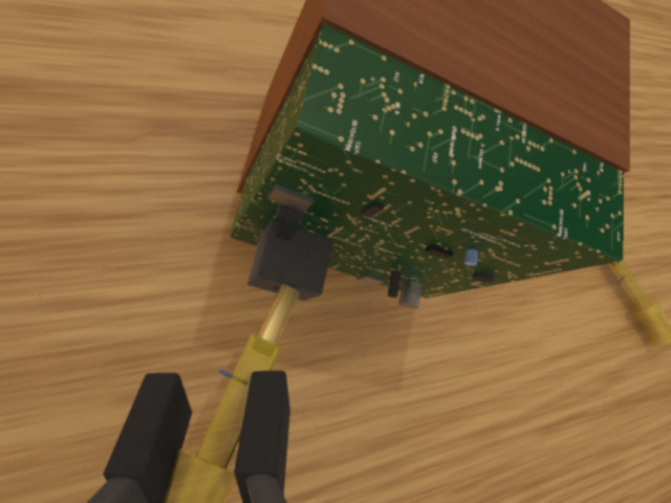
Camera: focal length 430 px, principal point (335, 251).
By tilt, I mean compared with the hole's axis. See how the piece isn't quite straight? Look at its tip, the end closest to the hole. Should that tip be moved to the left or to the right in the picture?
Left

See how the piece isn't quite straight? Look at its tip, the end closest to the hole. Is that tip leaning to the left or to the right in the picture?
Right

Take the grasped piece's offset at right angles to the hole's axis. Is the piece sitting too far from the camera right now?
No

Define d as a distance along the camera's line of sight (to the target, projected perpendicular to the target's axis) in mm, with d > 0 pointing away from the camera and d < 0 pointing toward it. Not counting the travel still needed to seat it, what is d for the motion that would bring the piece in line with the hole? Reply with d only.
8.2

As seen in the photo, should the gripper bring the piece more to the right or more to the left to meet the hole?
It should bring it more to the left.

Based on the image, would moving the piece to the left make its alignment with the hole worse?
No

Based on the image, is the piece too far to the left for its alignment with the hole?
No

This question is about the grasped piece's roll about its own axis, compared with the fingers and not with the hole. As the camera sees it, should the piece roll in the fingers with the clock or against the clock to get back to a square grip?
against the clock

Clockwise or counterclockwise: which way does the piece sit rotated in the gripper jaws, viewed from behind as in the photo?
Clockwise

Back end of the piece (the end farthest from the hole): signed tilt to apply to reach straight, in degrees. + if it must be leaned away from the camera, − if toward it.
9°
